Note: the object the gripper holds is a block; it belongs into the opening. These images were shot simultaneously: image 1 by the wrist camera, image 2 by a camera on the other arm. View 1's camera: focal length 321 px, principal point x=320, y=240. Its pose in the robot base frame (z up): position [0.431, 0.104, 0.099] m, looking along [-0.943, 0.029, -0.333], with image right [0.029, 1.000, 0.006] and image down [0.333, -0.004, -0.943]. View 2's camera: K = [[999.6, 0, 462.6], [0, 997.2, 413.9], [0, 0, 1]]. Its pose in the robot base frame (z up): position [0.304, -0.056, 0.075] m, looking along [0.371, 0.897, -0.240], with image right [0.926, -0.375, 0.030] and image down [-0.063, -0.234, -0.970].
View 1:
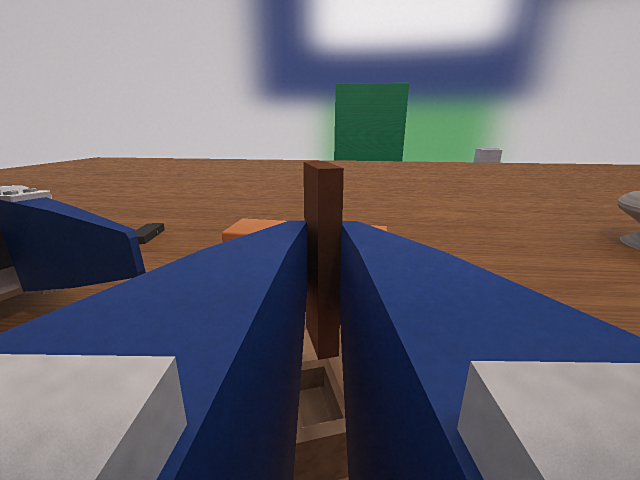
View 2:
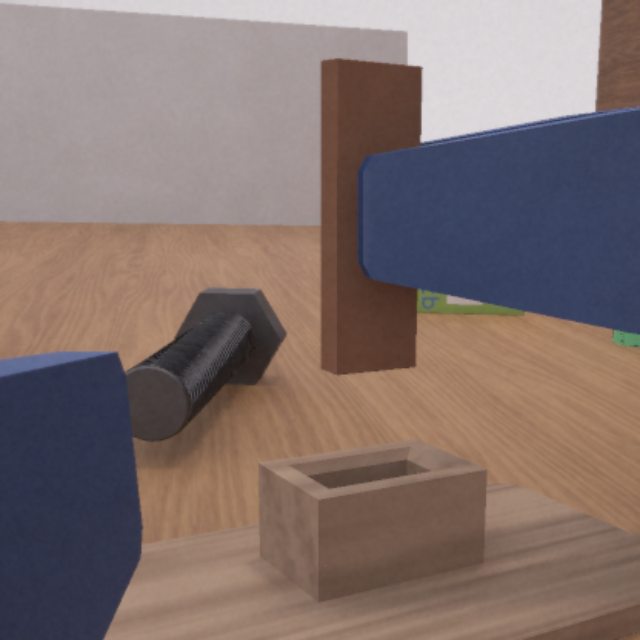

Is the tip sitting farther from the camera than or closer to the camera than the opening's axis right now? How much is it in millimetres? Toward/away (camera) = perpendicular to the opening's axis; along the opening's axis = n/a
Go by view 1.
Farther, 0.3 mm
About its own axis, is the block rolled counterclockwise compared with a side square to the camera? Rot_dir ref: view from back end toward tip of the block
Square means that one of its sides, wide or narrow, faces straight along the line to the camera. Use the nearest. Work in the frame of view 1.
Yes
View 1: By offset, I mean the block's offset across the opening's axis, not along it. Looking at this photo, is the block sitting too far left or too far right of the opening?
It's sitting too far right.
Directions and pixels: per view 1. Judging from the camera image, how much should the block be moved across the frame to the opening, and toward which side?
1.8 mm toward the left
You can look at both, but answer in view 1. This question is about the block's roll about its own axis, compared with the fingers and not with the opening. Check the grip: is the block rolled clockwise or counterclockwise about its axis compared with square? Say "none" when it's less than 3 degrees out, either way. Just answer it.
Counterclockwise
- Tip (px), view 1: x=321, y=340
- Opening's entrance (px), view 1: x=315, y=388
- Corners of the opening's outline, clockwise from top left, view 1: x=290, y=367, x=324, y=361, x=344, y=413, x=303, y=421
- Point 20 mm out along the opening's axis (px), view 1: x=315, y=333
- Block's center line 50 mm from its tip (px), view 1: x=321, y=164
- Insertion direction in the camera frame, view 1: [-0.01, 0.94, 0.33]
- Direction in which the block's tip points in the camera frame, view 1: [0.00, 0.94, 0.33]
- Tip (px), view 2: x=368, y=368
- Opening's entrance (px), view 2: x=372, y=466
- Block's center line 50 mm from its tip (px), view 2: x=372, y=63
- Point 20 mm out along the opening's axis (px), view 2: x=373, y=354
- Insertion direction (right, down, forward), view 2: [-0.03, 0.97, 0.24]
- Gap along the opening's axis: 17.2 mm
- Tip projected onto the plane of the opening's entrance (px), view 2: x=368, y=463
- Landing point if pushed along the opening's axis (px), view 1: x=320, y=387
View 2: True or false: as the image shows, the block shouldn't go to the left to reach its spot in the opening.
True
